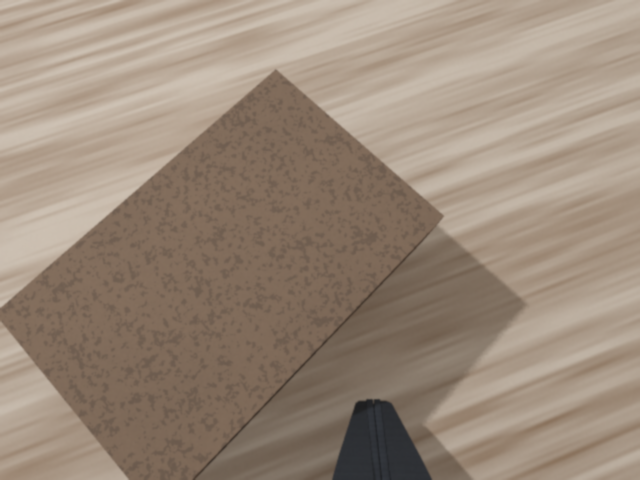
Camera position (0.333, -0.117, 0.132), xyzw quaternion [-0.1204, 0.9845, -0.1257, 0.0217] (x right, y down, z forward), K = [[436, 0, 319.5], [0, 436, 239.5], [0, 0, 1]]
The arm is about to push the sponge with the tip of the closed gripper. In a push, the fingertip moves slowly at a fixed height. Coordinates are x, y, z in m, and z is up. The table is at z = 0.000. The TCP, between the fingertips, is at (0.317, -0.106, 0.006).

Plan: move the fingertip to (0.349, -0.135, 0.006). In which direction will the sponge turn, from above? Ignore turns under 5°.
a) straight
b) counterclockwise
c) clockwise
b
